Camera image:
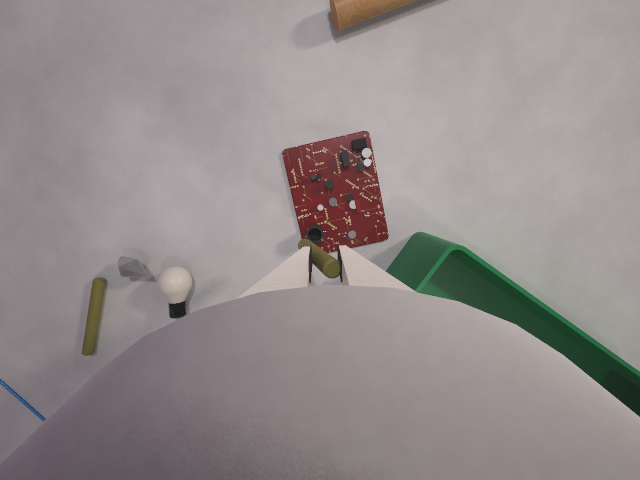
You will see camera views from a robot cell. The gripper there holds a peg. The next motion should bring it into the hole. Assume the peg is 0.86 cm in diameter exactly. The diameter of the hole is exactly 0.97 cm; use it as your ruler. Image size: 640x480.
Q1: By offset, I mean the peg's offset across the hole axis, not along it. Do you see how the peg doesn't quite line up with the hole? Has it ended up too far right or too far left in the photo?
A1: It's ended up too far left.
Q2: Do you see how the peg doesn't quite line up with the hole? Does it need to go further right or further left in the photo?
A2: It needs to go further right.
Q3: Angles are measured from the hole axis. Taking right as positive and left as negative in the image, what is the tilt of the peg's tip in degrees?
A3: -14°
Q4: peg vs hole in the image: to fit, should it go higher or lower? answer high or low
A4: high
